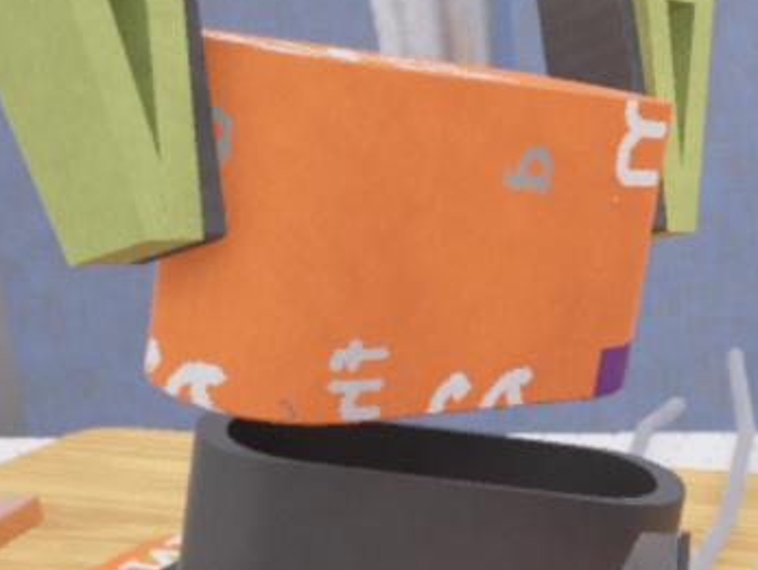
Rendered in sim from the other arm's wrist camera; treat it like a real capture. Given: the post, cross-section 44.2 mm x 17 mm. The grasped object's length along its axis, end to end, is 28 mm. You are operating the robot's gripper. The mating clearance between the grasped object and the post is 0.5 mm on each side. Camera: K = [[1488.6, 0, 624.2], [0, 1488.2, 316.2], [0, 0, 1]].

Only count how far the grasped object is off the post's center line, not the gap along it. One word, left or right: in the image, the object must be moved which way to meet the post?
right
